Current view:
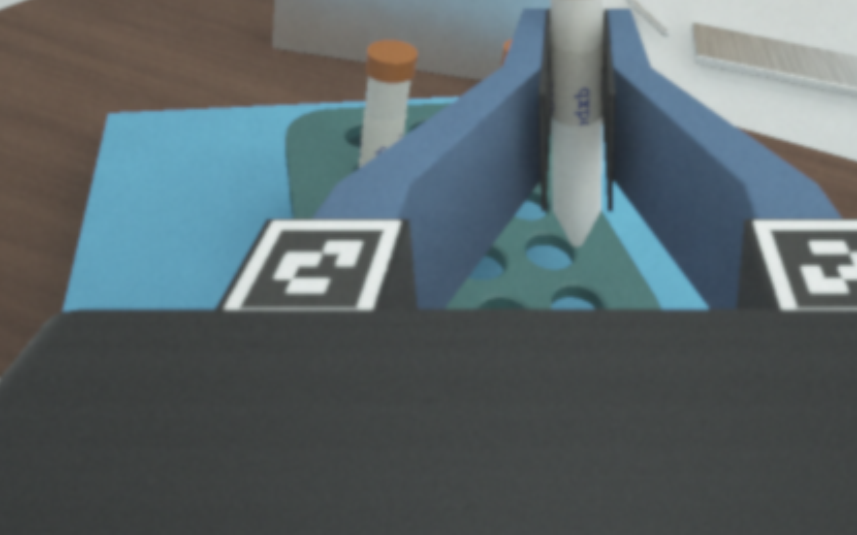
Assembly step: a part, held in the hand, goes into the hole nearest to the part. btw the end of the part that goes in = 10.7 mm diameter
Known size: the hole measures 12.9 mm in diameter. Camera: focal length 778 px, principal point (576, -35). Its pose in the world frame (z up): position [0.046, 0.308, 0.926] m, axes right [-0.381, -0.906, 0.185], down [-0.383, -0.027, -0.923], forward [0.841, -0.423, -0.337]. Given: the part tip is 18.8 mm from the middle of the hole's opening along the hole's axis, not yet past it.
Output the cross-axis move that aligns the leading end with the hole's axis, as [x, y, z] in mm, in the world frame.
[0.1, -4.2, 0.0]

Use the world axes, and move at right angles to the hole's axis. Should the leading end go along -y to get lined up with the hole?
yes

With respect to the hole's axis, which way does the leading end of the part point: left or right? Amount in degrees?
10° right

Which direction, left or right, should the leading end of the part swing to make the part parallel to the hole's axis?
left

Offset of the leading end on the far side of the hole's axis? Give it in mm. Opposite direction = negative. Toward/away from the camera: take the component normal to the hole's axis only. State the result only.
-2

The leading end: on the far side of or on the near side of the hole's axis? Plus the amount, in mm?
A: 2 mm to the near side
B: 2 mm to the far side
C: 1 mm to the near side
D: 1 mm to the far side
A

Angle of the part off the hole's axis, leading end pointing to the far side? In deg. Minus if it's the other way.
2

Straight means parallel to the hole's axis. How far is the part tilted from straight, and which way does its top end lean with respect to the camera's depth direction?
2 degrees, top end toward the camera

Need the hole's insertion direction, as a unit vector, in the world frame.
[0.00, 0.00, -1.00]
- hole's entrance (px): (578, 303)
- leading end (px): (576, 242)
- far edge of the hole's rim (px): (582, 284)
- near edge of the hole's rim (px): (573, 324)
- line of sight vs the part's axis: 50°
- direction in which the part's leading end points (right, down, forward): [0.00, 0.94, 0.34]
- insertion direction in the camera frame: [-0.18, 0.92, 0.34]
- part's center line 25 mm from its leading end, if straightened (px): (598, 149)
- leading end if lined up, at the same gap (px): (593, 239)
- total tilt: 11°
